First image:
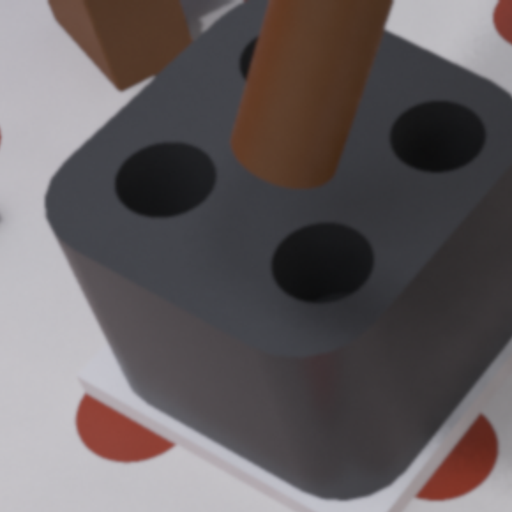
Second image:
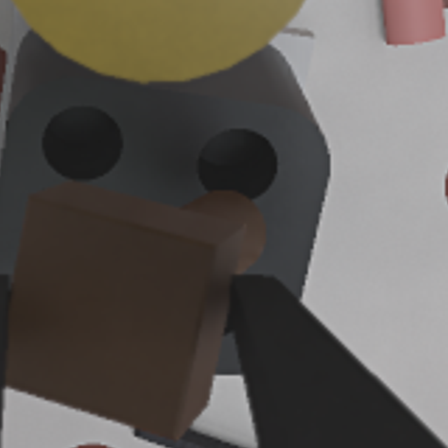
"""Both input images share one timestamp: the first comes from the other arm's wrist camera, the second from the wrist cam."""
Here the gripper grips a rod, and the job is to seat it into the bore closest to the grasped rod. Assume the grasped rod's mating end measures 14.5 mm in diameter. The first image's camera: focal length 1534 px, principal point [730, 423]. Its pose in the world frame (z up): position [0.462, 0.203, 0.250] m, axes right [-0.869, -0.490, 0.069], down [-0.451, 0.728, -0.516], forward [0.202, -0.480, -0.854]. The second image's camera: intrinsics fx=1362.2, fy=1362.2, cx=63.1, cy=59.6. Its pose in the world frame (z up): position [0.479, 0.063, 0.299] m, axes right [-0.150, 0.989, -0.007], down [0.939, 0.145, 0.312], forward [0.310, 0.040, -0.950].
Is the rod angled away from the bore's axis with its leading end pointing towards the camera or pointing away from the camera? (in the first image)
Towards
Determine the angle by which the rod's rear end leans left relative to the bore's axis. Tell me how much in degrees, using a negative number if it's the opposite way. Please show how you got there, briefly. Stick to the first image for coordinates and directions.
Leading end at [284, 152]
20 mm back along its center line: [320, 36]
If it were straight, that would be at [256, 47]
The difference has a component of 65.8 px right
At about 8.01 px/mm, that's 65.8 / 8.01 = 8.2 mm
Its rear end leans asin(8.2 / 20) = 24° that way, so its leading end points left
Answer: -24
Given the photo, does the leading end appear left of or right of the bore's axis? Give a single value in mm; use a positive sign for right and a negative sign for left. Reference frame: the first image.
-1.2
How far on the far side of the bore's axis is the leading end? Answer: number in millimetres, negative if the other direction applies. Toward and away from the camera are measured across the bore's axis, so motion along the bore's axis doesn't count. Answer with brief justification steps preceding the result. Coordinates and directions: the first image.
The first image: leading end at [284, 152], bore at [322, 262]
The second image: leading end at [224, 231], bore at [237, 166]
Let g be the gap along the axis, d the offset away from the first image's camera, and s the offset to the right in the first image
s ≈ -1.2 mm
In the first image it looks 15.7 mm out along the axis: 0.62 g + 0.79 d = 15.7
In the second image it looks -5.3 mm across the axis (right is positive): -0.92 d - 0.38 s = -5.3
Solving: g = 17.4 mm, d = 6.3 mm
Answer: 6.3
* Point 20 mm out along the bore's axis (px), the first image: [299, 172]
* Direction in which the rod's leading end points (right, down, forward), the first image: [-0.42, 0.64, 0.64]
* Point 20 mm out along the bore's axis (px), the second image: [251, 211]
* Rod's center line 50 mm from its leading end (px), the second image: [143, 287]
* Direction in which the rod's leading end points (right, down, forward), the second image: [0.33, -0.04, 0.94]
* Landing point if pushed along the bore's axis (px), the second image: [214, 190]
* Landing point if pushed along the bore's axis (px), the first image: [305, 231]
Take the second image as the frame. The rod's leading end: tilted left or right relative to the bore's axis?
Right
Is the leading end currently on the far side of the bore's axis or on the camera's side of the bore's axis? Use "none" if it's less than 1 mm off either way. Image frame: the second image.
Far side
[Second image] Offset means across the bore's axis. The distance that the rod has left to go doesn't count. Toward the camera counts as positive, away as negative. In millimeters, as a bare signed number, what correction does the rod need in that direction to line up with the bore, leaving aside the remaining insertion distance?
3.7
